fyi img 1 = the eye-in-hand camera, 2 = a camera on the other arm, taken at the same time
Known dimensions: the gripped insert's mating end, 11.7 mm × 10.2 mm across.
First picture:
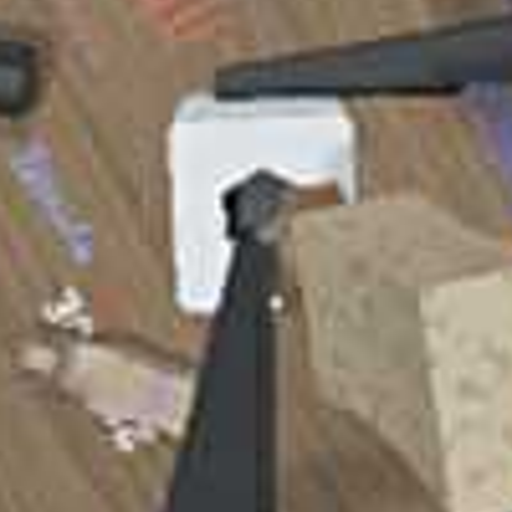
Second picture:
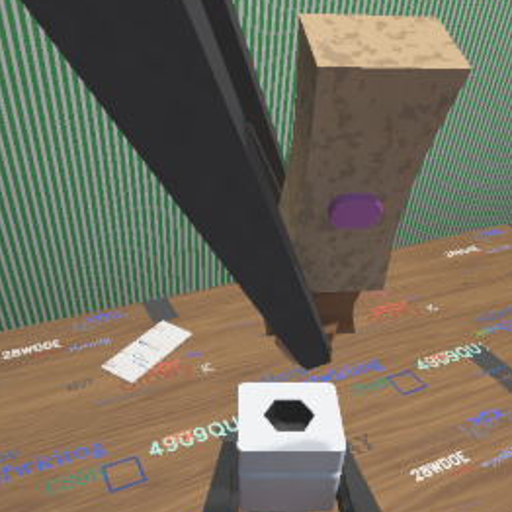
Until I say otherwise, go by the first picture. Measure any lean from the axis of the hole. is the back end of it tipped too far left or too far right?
right
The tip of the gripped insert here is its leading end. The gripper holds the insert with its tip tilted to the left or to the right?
The tip is tilted to the left.
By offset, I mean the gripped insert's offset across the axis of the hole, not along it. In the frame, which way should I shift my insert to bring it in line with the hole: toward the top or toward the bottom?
bottom
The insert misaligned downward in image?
No
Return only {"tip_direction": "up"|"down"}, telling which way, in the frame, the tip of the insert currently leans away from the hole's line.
{"tip_direction": "down"}
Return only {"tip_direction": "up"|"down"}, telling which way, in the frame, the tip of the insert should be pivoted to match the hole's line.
{"tip_direction": "up"}
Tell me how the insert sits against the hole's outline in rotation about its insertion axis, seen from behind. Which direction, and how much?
Counterclockwise, 6.4 degrees
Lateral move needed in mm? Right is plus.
-4 mm
